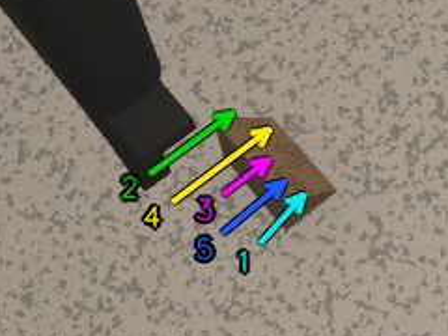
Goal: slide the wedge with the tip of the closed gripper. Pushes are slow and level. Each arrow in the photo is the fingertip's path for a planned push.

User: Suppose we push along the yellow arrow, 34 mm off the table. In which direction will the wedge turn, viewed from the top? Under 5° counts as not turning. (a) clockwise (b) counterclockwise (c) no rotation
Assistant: a

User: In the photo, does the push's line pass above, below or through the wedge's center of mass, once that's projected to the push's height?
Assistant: Above it

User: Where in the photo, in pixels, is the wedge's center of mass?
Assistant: [271, 168]

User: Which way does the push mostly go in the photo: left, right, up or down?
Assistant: right

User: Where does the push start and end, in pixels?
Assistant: From [173, 201] to [269, 129]
